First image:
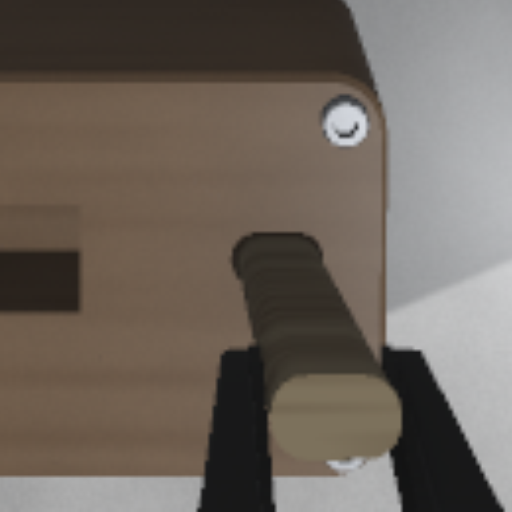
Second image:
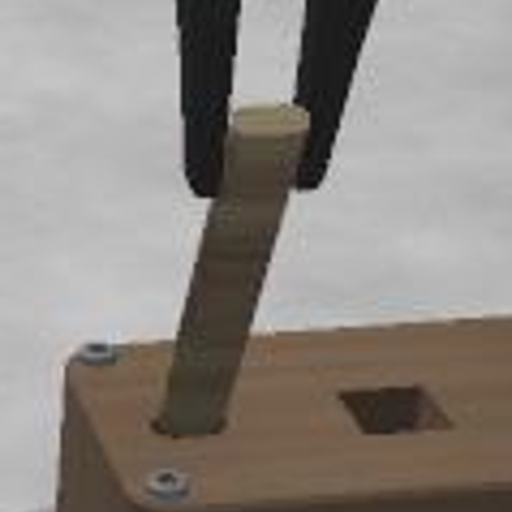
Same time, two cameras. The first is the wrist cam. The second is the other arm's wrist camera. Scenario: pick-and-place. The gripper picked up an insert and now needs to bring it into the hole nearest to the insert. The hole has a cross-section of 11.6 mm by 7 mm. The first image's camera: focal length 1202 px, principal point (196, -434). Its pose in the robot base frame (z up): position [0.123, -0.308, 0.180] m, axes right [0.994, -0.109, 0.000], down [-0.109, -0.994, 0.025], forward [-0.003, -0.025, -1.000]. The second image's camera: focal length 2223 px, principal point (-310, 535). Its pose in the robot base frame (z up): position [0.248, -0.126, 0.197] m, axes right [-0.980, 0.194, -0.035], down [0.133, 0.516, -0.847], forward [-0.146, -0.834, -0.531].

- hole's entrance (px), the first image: (277, 259)
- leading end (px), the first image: (278, 262)
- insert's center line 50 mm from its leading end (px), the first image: (321, 377)
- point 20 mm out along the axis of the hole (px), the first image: (289, 370)
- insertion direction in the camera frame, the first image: [0.00, -0.03, 1.00]
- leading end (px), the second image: (190, 419)
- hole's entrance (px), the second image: (189, 425)
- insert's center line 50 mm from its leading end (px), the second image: (254, 179)
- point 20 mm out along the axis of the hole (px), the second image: (200, 305)
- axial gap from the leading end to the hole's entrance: 1.2 mm
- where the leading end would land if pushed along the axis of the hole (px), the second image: (189, 426)
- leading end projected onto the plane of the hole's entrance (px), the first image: (277, 256)
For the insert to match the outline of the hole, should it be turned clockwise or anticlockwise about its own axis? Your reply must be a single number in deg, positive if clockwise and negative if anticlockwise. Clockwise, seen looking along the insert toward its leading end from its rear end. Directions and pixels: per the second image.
0.0
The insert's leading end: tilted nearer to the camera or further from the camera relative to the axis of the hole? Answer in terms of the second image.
further
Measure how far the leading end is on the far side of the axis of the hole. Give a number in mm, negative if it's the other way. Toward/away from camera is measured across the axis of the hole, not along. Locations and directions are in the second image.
-0.4
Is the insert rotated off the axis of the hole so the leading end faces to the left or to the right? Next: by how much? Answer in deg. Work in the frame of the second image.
left, 6.1°
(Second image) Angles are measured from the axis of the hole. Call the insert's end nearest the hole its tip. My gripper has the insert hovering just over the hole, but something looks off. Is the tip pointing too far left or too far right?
Too far left.
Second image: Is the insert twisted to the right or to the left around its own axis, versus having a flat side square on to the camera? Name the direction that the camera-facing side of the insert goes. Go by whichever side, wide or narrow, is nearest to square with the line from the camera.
right
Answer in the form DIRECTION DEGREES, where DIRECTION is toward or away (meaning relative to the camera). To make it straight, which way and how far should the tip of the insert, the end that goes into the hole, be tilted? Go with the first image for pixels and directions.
toward 21.5
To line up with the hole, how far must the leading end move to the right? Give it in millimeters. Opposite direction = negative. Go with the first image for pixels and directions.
-0.1
